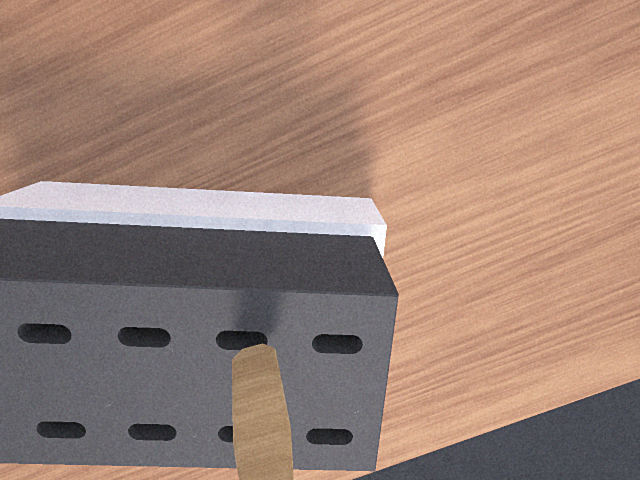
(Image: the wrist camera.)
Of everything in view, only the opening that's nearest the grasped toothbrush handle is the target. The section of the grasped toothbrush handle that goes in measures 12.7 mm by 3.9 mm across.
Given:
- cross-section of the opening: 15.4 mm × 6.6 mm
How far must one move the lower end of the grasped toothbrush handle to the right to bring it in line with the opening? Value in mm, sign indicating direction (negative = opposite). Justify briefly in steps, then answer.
Leading end at (253, 349), opening at (241, 340)
Gap along the axis ≈ 3.5 mm
Pushed straight in, it lands at (254, 343)
Its miss has a component of 13.0 px to the right
Scale that way ≈ 3.37 px/mm
Offset = 13.0 / 3.37 = 3.9 mm
Answer: -3.9
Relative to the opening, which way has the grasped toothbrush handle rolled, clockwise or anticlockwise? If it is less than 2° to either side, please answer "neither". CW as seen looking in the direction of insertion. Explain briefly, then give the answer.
Across its leading end, its midline runs from (240, 353) to (266, 346)
Matched to the opening, that would run from (240, 350) to (266, 348)
So it's rolled about 14° anticlockwise
Answer: anticlockwise
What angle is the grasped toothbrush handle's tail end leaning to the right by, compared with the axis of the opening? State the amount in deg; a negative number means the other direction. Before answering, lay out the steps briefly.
Leading end at (253, 349)
30 mm back along its center line: (260, 419)
If it were straight, that would be at (238, 424)
The difference has a component of 20.9 px to the right
At about 4.41 px/mm, that's 20.9 / 4.41 = 4.7 mm
Its tail end leans asin(4.7 / 30) = 9° that way, so its leading end points to the left
Answer: +9
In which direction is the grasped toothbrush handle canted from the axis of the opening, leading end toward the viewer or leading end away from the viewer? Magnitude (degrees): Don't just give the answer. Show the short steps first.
If it were straight, the grasped toothbrush handle would be seen about 34° from end-on
It's seen about 31° from end-on
Its tail end leans 34 - 31 = 3° toward the viewer, so its leading end points away from the viewer
Answer: 3° away
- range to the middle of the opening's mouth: 13.5 cm
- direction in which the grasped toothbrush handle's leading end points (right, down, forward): [-0.20, -0.30, 0.93]
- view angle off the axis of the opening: 33°
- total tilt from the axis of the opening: 10°
